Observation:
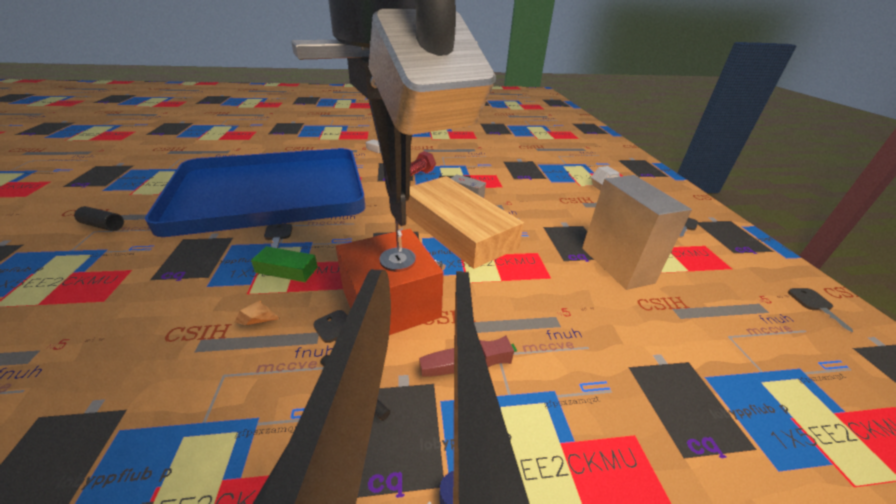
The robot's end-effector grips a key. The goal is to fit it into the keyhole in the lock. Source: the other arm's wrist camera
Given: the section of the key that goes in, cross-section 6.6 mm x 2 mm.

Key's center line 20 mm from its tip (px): (398, 227)
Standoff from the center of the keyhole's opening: 5 mm
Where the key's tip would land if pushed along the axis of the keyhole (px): (399, 256)
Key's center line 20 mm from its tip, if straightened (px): (398, 227)

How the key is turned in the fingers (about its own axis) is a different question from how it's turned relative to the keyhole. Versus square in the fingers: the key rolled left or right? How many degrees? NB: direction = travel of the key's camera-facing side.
Can't tell exactly from this view: somewhere between 23 degrees left and 20 degrees right. I'd look again from closer, or from another side.
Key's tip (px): (399, 250)
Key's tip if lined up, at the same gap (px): (397, 252)

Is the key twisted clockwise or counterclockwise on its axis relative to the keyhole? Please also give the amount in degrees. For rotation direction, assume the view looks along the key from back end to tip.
Unclear from this view: somewhere between 13 degrees clockwise and 30 degrees counterclockwise. A closer look or another angle would help.
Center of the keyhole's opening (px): (397, 257)
